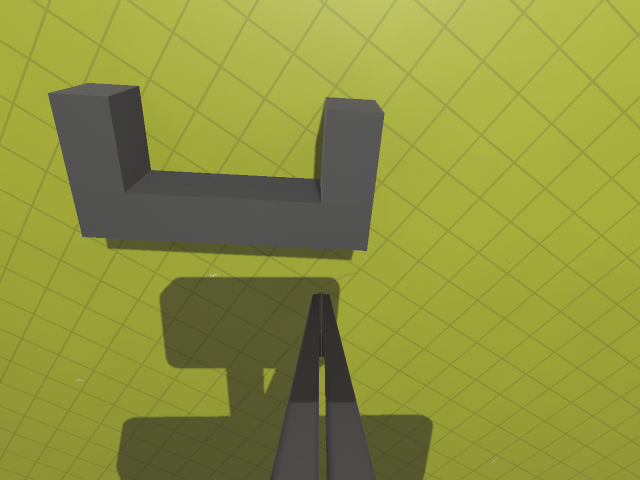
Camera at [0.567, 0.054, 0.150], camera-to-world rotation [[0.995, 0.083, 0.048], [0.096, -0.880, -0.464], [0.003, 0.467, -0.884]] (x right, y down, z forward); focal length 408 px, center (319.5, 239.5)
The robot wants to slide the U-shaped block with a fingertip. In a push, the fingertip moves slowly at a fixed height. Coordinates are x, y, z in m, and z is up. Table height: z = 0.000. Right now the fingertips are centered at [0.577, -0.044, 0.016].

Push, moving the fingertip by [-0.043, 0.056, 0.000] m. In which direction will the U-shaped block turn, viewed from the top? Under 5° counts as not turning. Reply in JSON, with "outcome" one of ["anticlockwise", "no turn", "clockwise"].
{"outcome": "anticlockwise"}

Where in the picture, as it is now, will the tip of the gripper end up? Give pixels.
[208, 155]

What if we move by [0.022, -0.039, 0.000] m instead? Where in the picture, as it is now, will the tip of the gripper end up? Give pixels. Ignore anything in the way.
[361, 375]
